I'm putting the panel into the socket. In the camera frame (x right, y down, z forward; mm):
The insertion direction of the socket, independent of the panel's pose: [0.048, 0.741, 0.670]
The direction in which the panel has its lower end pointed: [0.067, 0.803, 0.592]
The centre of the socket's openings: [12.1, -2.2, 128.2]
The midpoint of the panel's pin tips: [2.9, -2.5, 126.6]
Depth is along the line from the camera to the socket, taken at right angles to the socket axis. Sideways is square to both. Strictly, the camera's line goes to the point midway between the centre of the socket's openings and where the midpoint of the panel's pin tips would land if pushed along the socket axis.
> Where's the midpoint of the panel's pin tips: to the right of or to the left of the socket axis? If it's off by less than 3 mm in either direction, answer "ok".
left

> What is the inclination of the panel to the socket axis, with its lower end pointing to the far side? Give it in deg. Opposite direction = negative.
-6

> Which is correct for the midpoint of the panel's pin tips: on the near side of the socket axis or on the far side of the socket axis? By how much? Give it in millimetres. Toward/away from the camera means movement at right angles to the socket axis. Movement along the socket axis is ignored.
near side, 1.3 mm

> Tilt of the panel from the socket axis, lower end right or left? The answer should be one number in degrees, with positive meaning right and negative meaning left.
1
